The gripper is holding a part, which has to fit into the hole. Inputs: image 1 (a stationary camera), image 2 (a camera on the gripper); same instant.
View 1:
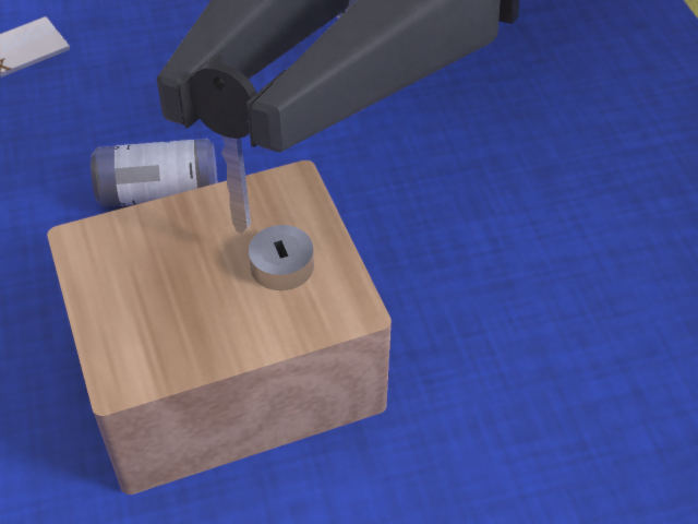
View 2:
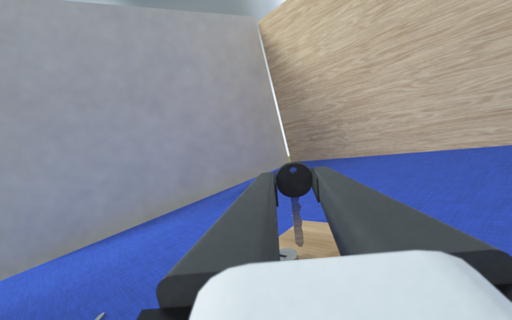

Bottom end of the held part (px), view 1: [241, 230]
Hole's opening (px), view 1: [280, 249]
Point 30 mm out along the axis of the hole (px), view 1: [275, 179]
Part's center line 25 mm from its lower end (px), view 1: [232, 161]
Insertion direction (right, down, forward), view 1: [0.00, 0.63, 0.78]
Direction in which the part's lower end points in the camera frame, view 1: [0.04, 0.77, 0.64]
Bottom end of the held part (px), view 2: [300, 245]
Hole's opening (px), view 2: [282, 255]
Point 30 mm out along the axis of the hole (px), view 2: [270, 210]
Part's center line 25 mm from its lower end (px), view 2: [297, 209]
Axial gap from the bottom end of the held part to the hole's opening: 3.2 mm
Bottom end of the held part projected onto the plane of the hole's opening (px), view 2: [301, 250]
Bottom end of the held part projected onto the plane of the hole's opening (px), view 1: [242, 237]

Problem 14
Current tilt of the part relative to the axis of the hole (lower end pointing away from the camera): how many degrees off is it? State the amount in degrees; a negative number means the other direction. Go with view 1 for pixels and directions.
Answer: -12

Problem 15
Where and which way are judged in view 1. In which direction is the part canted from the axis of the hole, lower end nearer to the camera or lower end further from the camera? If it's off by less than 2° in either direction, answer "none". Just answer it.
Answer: Nearer

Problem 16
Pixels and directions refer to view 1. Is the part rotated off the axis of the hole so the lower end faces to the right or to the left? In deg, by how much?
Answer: 1° right

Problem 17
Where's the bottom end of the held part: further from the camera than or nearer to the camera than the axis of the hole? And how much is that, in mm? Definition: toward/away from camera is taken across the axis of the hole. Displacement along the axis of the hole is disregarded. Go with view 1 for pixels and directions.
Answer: 5.9 mm further

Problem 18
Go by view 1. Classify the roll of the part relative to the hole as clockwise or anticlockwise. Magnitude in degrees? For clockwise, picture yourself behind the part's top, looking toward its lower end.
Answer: 41° anticlockwise
